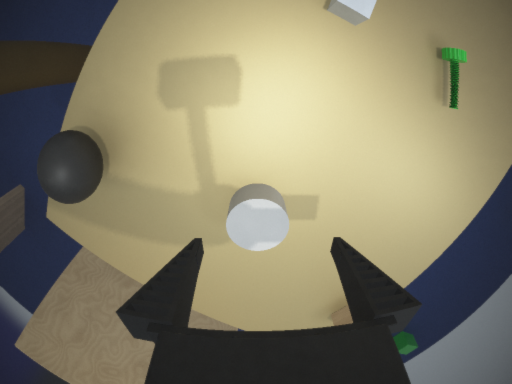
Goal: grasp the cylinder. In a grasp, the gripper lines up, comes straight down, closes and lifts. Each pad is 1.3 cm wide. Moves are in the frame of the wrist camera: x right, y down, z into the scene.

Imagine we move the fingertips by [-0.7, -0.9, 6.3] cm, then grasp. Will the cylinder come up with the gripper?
Yes.

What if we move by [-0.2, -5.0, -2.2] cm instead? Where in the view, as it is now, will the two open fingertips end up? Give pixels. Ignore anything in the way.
[189, 170] and [340, 170]

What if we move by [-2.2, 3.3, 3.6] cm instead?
[189, 271] and [292, 272]

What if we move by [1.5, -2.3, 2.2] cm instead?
[227, 210] and [341, 209]

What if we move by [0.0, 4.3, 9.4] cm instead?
[222, 263] and [303, 262]
